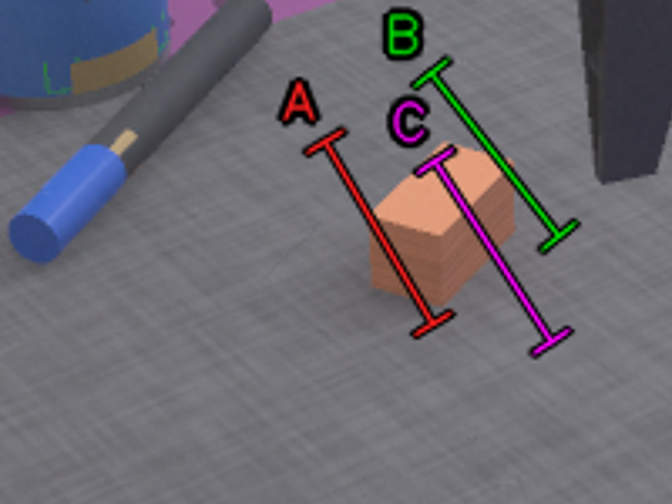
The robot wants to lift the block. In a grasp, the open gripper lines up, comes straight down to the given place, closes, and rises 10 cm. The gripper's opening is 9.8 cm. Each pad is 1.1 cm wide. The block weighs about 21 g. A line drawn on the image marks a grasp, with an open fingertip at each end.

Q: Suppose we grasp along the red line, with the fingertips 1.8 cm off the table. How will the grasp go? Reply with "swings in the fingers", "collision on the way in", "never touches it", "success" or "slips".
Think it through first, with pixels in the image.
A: Open fingertips: [325, 141] and [432, 323]
Way in: clear.
The fingers overlap it by 0.5 cm from their tips.
They meet a corner or a slope.
That's too steep for friction to hold.
Answer: slips
